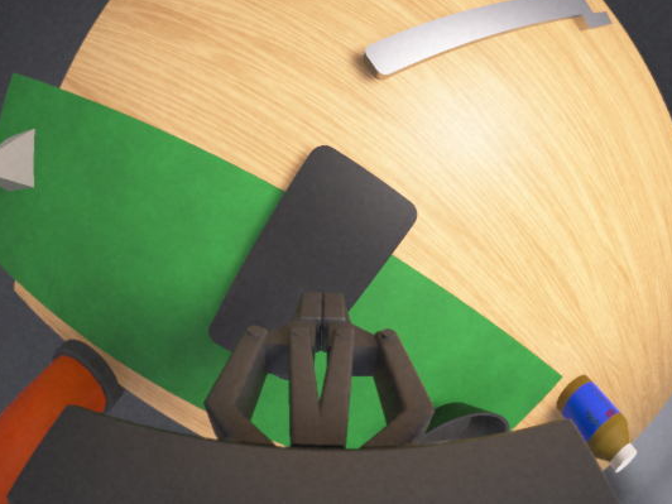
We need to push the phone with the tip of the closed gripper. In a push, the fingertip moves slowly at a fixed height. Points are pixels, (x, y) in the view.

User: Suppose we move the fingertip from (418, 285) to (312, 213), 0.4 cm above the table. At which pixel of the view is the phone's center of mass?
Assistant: (302, 277)

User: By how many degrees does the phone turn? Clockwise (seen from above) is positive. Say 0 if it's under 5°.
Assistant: -36
